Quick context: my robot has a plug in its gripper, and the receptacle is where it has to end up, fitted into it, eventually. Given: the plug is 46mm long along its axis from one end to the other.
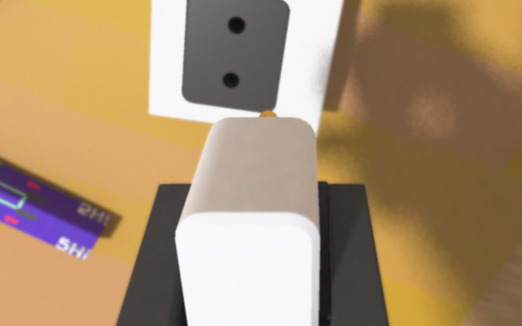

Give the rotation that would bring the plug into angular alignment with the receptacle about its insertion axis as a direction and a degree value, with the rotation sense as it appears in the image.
clockwise 9 deg
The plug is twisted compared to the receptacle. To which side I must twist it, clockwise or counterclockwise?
Clockwise
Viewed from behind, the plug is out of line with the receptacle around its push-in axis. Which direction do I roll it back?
Clockwise
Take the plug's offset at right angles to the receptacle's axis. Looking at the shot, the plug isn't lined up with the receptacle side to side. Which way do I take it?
Left
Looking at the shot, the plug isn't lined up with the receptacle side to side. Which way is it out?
Right
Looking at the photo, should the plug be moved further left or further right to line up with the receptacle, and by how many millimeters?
Further left, 15 mm
